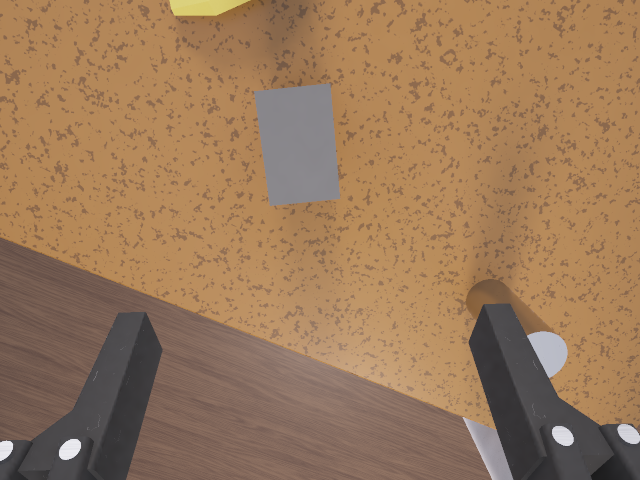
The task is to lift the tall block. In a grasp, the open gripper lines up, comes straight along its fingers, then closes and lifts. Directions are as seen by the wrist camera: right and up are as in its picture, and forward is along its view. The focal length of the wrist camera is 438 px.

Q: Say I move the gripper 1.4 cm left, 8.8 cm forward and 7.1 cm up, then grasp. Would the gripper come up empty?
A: No.

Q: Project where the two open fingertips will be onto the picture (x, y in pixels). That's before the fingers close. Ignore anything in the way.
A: (192, 156) and (388, 152)

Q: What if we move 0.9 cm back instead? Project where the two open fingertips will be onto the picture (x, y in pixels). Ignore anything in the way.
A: (143, 338) and (485, 330)

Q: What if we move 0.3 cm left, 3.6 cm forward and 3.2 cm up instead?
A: (182, 231) and (436, 226)

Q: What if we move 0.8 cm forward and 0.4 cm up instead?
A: (163, 315) and (466, 308)

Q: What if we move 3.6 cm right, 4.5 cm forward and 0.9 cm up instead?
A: (282, 287) and (522, 282)
